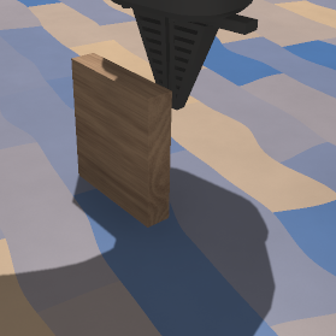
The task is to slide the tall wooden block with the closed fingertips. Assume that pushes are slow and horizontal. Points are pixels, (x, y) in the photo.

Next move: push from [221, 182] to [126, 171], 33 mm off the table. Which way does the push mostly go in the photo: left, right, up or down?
left

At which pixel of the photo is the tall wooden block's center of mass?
[119, 137]

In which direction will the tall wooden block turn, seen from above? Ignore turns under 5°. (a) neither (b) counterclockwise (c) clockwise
c
